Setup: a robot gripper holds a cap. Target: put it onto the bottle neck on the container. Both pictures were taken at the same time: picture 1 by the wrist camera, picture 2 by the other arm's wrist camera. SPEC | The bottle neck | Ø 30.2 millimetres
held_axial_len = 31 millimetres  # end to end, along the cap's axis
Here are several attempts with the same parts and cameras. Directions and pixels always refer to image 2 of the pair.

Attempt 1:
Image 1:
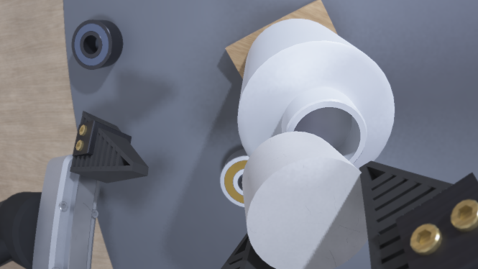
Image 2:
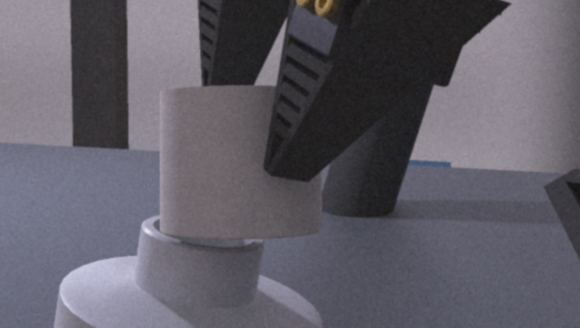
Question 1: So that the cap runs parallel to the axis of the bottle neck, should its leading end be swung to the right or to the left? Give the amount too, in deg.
left, 10°

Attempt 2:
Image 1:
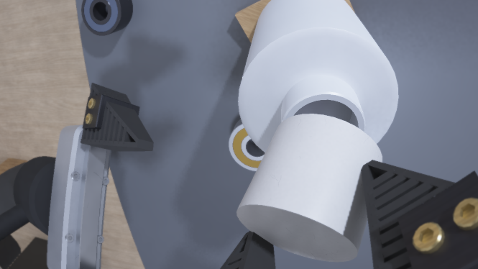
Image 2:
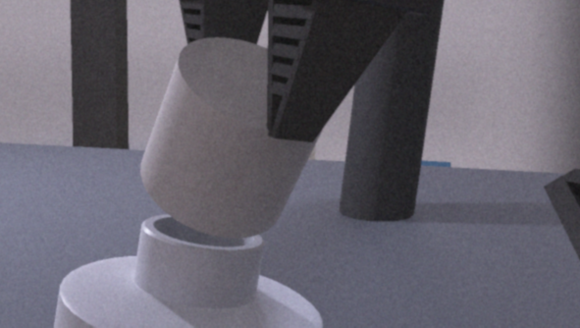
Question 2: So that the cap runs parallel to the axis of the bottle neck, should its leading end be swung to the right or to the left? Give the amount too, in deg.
right, 11°
